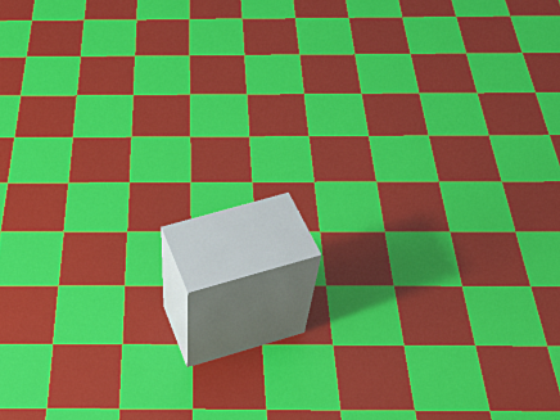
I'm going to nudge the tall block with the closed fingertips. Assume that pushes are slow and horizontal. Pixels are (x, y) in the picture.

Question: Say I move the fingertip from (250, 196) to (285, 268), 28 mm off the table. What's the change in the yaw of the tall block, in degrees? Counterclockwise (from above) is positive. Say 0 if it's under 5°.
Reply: -37
